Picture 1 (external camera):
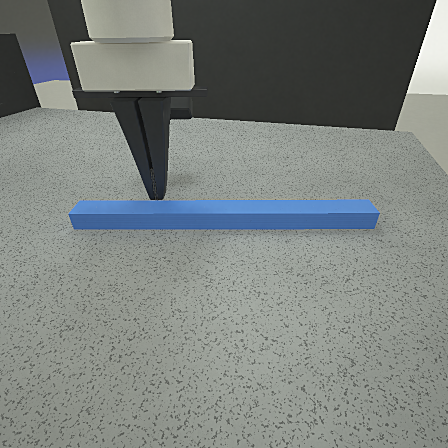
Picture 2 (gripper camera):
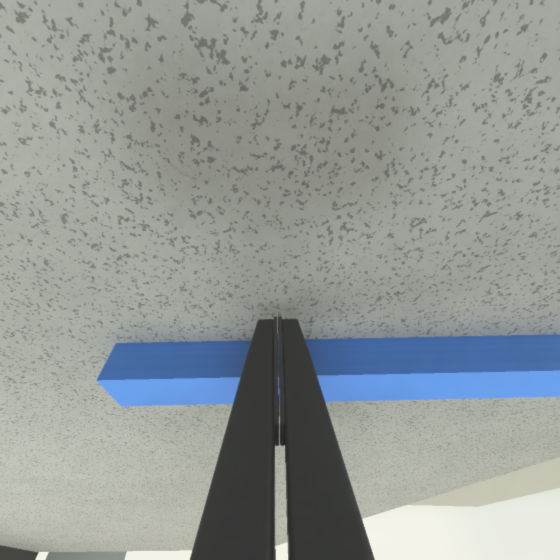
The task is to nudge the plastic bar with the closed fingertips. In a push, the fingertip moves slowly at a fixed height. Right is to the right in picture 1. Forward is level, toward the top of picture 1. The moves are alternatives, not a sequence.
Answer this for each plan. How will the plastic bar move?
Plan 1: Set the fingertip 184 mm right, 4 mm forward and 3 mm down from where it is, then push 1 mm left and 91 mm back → It slides, and turns clockwise by about 25° (seen from above).
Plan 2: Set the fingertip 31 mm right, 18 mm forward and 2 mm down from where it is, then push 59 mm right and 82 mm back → It slides along with almost no turn.
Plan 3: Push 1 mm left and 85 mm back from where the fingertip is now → It slides, and turns counterclockwise by about 25° (seen from above).
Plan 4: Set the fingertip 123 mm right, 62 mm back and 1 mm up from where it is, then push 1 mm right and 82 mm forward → It slides, and turns counterclockwise by about 30° (seen from above).
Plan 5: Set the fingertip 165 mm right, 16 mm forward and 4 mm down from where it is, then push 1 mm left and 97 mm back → It slides, and turns clockwise by about 25° (seen from above).
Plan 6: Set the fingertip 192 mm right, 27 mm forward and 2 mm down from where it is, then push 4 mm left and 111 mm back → It slides, and turns clockwise by about 20° (seen from above).
